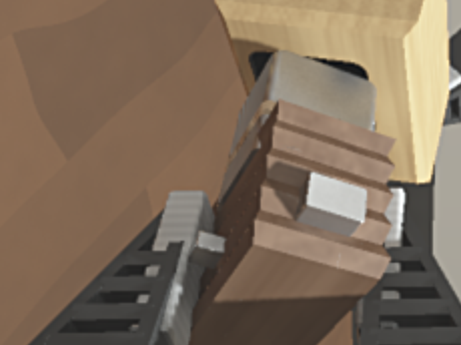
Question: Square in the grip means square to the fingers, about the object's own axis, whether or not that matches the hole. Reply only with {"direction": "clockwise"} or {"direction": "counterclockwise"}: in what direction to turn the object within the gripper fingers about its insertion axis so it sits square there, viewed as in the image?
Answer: {"direction": "counterclockwise"}

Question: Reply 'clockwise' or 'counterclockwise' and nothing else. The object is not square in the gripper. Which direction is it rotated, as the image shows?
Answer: clockwise

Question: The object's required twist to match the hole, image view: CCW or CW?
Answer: CCW

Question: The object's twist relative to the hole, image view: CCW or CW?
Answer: CW

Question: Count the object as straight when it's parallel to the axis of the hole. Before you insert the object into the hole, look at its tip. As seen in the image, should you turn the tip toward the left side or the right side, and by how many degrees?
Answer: The right side, 8.1 degrees

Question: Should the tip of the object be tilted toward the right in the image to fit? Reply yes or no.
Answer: yes

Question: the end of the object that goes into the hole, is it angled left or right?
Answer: left

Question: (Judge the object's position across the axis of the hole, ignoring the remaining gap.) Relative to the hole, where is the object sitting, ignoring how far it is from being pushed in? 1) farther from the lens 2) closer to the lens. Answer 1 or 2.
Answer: 2

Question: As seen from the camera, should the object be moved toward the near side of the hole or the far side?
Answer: far

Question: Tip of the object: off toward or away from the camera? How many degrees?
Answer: Away, 8.1°

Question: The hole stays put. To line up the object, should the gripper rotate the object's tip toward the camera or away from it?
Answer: Rotate the tip 8.1° toward the camera.

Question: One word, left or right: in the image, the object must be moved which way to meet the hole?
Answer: right

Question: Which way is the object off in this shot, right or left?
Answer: It's off to the left.
